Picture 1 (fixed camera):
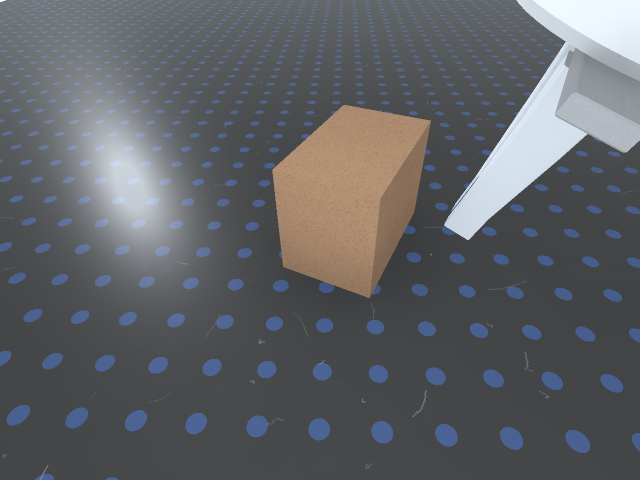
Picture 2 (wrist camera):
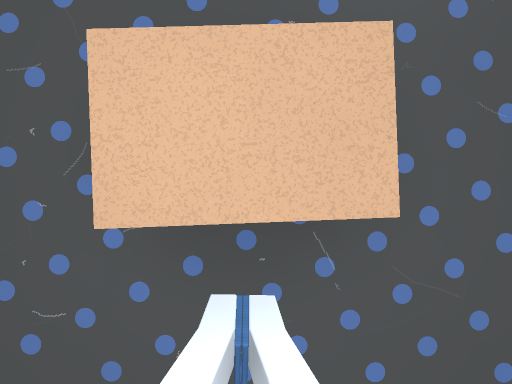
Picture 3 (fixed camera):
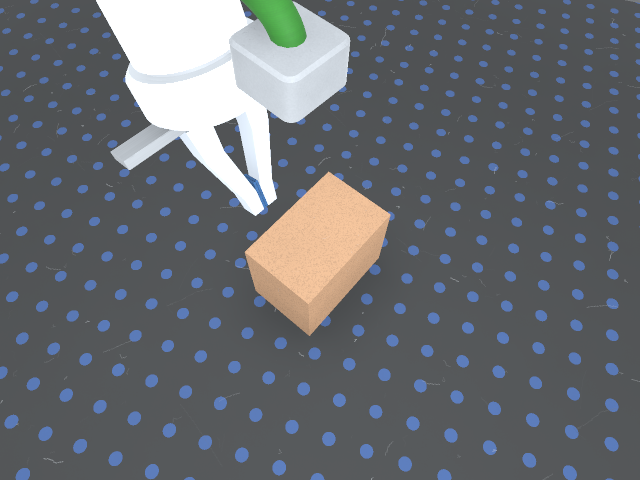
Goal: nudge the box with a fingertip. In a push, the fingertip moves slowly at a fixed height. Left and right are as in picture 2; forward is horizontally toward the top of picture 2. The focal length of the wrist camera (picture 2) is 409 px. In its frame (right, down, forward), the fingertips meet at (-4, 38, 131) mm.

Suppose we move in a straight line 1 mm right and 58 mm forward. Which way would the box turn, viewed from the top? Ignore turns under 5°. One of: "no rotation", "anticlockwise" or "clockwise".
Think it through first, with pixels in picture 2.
The push goes from (242, 312) to (245, 130).
In picture 2, it goes mostly up.
The center of mass is at (244, 139).
The push's line passes through the center of mass.
Pushing up, through the center of mass, slides it with almost no turn.
Answer: no rotation

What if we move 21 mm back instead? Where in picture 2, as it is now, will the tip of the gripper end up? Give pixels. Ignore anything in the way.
(243, 378)

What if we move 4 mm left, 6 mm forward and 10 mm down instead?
(229, 285)

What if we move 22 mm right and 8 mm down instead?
(307, 304)

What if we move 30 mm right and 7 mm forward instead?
(335, 290)

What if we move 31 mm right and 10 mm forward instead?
(338, 280)
